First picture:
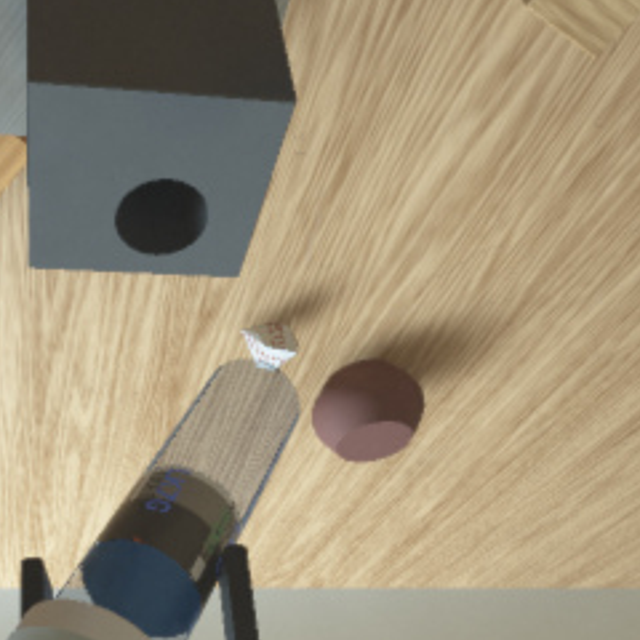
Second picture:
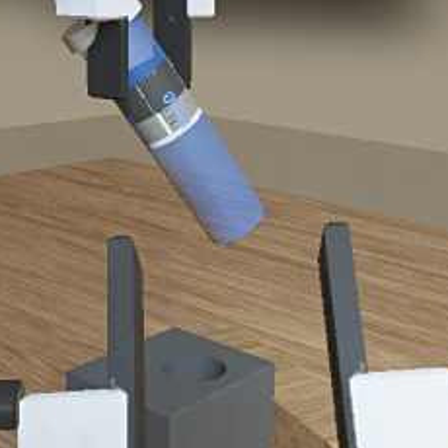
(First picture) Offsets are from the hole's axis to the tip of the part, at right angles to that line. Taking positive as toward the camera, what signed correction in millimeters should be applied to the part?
+8.3 mm
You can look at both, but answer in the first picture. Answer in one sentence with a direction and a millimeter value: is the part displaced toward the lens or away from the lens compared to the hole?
It is displaced 8.3 mm away from the lens.
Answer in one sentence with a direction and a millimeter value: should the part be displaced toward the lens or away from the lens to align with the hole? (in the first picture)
It should be displaced 8.3 mm toward the lens.
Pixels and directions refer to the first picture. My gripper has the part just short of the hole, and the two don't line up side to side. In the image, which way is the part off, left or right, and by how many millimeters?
Right, 14.5 mm
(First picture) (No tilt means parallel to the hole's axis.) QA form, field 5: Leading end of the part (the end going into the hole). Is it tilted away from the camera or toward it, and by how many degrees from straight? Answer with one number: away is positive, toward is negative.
27°
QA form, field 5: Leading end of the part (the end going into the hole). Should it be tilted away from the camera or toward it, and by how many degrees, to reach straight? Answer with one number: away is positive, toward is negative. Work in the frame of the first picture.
-27°
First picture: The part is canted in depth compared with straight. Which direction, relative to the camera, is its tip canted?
Away from the camera
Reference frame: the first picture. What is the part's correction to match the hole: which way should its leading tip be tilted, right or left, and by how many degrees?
Left, 22 degrees
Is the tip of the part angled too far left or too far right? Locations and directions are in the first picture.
Too far right
